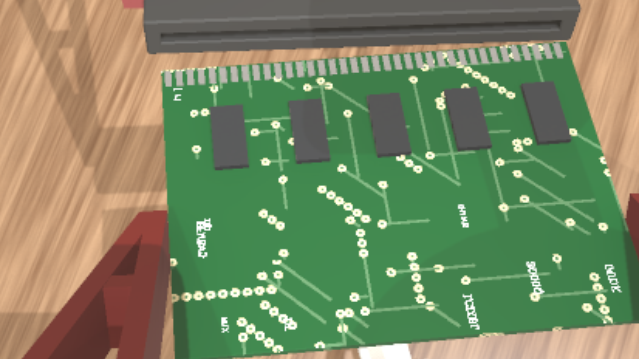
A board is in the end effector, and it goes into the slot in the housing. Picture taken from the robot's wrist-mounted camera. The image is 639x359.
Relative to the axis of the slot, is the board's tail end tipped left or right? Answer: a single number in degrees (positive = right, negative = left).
+2
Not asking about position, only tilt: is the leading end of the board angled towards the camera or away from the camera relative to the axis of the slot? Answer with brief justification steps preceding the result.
If it were straight, the board would be seen about 44° from end-on
It's seen about 50° from end-on
Its tail end leans 50 - 44 = 6° away from the camera, so its leading end points towards the camera
Answer: Towards
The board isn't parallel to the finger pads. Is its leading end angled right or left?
Left
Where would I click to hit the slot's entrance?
(361, 32)
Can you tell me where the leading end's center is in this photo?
(365, 58)
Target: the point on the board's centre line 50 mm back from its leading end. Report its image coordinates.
(410, 300)
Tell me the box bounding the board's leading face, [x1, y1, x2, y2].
[169, 41, 557, 75]
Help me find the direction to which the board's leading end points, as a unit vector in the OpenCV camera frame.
[-0.09, -0.87, 0.49]
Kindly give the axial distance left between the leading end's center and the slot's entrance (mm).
6.8 mm
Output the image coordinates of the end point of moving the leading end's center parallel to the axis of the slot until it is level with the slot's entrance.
(361, 33)
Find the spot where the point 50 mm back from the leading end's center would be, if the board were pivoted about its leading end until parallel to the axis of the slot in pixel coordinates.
(397, 284)
